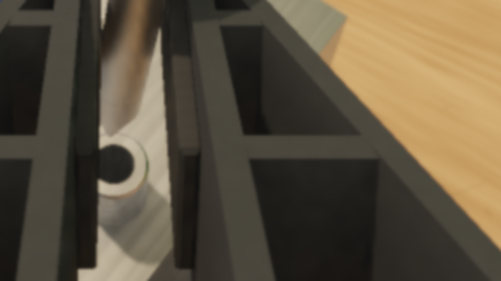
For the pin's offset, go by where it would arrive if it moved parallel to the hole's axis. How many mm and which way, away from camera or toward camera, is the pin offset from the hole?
4.7 mm toward the camera.

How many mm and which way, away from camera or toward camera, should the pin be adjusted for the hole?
4.7 mm away from the camera.

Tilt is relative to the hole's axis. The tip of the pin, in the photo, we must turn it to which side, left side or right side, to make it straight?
right

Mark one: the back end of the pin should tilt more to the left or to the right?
left
